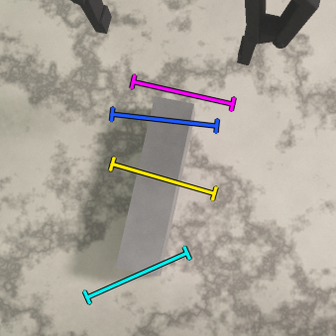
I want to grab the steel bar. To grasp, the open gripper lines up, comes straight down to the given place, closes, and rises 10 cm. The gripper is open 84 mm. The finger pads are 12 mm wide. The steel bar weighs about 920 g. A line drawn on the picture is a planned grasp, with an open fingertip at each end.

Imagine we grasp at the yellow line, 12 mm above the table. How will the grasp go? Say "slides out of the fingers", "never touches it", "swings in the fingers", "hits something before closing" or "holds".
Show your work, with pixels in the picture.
Open fingertips: (112, 164) and (214, 193)
Way in: clear.
The fingers overlap it by 16 mm from their tips.
Width at the pads: 31 mm
Once gripped, the pads press on it head-on.
Weight: about 920 g
Center of mass: (157, 186), 8 mm horizontally from the middle of where it's gripped
The pads can hold that.
Answer: holds
